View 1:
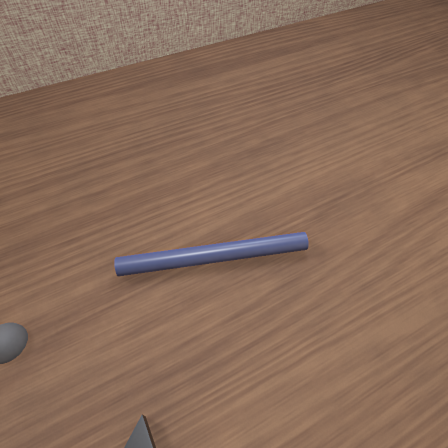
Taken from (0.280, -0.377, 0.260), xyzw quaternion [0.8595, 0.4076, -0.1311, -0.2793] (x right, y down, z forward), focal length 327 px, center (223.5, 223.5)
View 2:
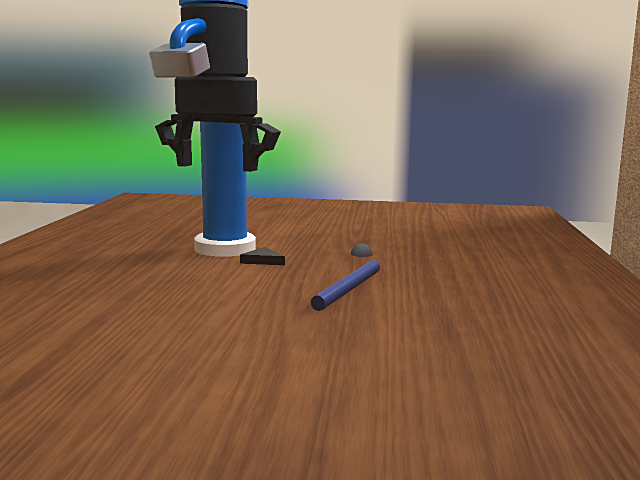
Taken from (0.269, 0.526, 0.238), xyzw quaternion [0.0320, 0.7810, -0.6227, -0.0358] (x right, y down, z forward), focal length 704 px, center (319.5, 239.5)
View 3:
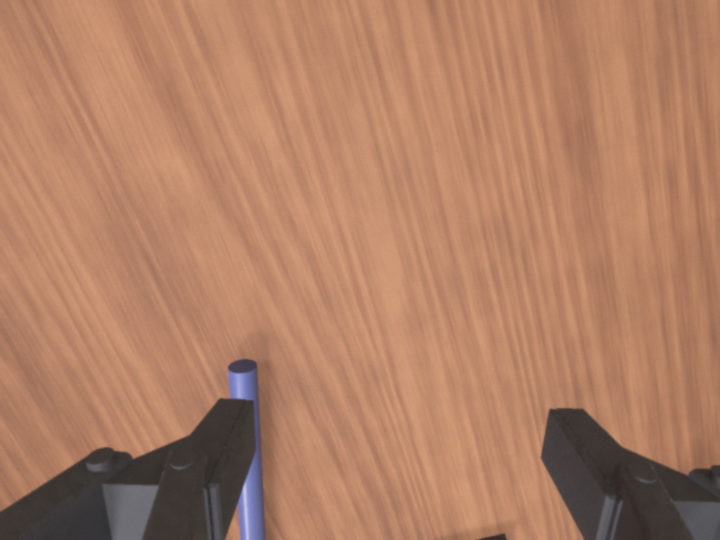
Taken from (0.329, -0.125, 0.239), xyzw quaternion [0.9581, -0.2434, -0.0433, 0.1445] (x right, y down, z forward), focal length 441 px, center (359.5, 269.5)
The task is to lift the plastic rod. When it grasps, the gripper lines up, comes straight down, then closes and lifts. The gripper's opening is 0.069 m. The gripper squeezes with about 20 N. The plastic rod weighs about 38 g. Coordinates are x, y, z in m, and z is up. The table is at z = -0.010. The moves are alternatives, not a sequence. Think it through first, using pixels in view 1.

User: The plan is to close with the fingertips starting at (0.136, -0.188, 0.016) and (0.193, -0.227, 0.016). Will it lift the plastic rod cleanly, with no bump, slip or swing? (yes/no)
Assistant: Open fingertips: (277, 181) and (291, 237)
Their height above the table: 0.026 m
Way in: clear.
Between the pads: nothing. They close 0.009 m short of it.
Answer: no

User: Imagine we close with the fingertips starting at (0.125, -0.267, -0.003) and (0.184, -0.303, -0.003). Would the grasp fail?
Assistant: Open fingertips: (210, 225) and (219, 289)
Their height above the table: 0.007 m
Way in: clear.
The fingers overlap it by 0.010 m from their tips.
Width at the pads: 0.017 m
Once gripped, the pads press on it head-on.
Weight: about 38 g
Center of mass: (213, 253), 0.001 m horizontally from the middle of where it's gripped
The pads can hold that.
Answer: No

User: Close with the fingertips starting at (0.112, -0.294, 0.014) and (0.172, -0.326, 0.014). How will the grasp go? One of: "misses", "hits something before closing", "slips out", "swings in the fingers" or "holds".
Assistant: Open fingertips: (179, 220) and (188, 286)
Their height above the table: 0.024 m
Way in: clear.
Between the pads: nothing. They close 0.006 m short of it.
Answer: misses
